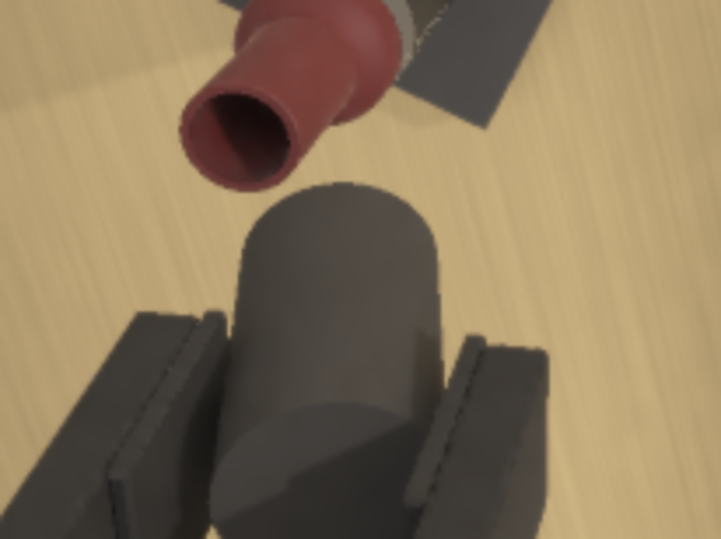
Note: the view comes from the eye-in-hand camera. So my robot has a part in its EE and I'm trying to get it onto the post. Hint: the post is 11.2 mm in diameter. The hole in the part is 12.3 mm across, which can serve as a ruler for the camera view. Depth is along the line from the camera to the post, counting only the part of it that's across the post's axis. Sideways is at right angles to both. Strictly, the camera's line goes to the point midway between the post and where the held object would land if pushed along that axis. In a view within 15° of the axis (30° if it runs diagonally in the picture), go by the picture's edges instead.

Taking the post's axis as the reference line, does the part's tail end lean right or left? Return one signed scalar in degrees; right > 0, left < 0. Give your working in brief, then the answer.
Leading end at [340, 262]
20 mm back along its center line: [335, 411]
If it were straight, that would be at [255, 396]
The difference has a component of 73.1 px right
At about 14.13 px/mm, that's 73.1 / 14.13 = 5.2 mm
Its tail end leans asin(5.2 / 20) = 15° that way, so its leading end points left
Answer: 15
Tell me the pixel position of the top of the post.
[239, 138]
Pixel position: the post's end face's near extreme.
[271, 95]
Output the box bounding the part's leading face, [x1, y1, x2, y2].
[240, 180, 438, 340]
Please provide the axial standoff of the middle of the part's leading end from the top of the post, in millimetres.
19.6 mm
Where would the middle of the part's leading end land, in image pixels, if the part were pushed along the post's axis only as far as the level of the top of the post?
[405, 161]
